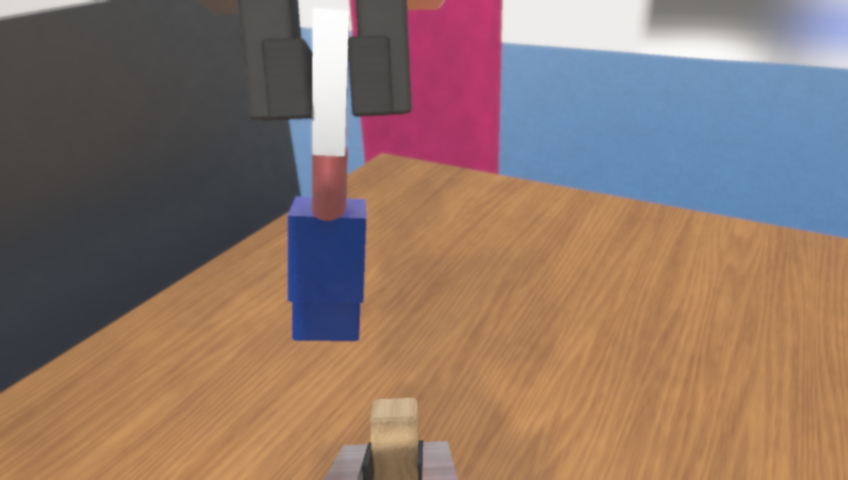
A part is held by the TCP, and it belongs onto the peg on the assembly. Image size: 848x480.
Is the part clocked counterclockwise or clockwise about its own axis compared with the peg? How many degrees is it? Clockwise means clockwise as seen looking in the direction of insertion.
Counterclockwise, 6 degrees
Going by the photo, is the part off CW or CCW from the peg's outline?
It's off 6° CCW.
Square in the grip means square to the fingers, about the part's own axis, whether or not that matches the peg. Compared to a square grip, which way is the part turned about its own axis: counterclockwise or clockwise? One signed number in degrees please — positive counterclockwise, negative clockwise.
0
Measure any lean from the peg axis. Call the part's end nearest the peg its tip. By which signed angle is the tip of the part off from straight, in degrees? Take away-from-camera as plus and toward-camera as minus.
+6°
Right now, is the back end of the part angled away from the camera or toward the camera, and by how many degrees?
Toward the camera, 6 degrees
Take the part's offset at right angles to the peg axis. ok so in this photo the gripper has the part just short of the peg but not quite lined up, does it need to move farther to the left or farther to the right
farther to the right
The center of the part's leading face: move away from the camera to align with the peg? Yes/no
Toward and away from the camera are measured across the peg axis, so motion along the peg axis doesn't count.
No
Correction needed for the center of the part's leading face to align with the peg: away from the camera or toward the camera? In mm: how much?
Toward, 5.3 mm
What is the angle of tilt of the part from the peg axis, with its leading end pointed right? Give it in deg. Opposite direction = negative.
-5
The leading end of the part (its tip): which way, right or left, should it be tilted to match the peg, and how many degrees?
Right, 5°
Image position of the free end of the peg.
(393, 407)
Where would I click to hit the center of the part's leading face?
(327, 327)
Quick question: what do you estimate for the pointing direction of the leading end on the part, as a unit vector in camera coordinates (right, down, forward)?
[-0.06, 0.96, 0.29]
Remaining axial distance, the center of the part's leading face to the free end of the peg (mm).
22.4 mm
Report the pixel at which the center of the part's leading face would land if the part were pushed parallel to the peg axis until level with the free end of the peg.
(333, 404)
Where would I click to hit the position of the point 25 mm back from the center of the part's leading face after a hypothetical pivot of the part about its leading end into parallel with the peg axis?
(319, 235)
